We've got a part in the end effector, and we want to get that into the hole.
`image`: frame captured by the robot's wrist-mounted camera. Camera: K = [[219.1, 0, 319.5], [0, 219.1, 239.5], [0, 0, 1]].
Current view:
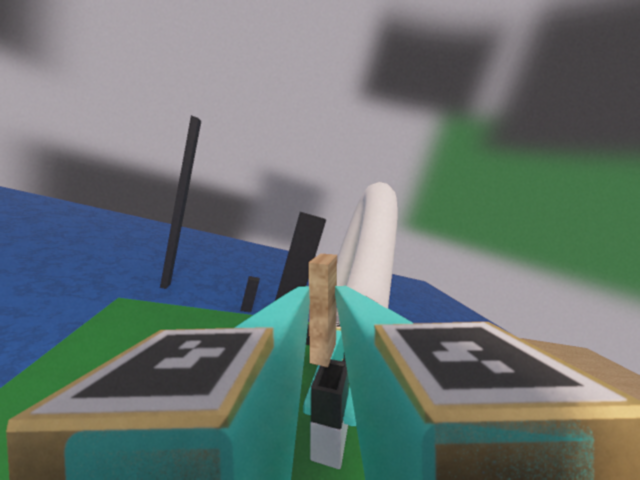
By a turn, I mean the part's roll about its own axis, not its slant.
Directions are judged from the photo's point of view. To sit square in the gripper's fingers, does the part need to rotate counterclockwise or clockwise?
counterclockwise
